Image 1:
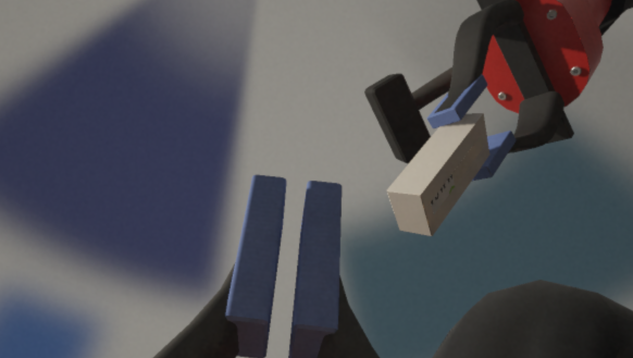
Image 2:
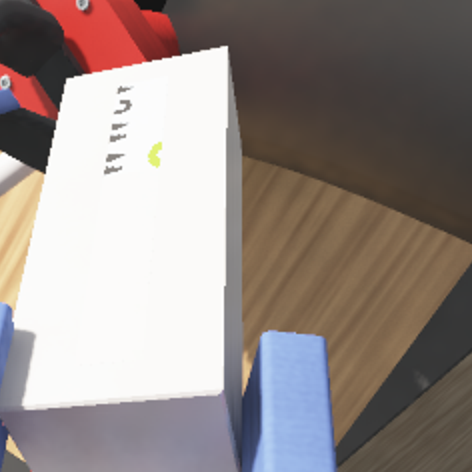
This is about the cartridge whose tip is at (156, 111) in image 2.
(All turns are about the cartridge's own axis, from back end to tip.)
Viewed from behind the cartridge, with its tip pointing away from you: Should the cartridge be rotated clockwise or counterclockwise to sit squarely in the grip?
Clockwise

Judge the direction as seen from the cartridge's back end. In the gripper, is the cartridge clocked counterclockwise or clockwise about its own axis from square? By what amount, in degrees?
17° counterclockwise
